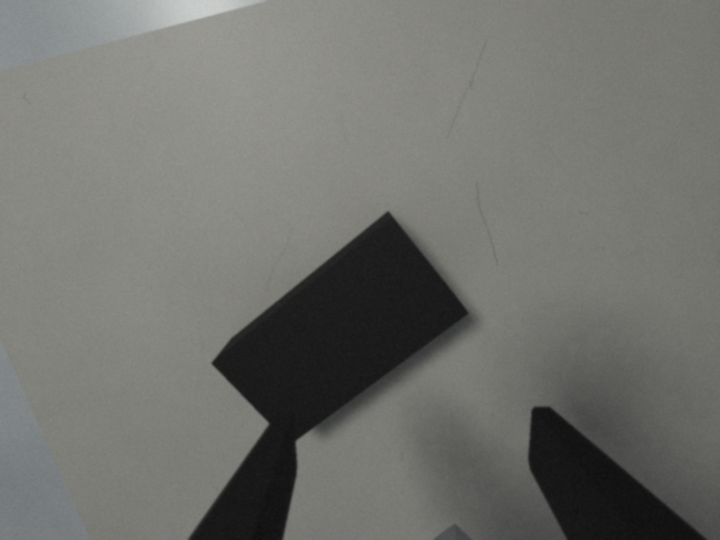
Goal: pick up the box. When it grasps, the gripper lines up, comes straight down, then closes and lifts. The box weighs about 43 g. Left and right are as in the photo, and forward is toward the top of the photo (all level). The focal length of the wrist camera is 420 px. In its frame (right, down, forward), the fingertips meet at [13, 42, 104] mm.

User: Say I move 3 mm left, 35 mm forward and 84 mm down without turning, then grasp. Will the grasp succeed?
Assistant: No
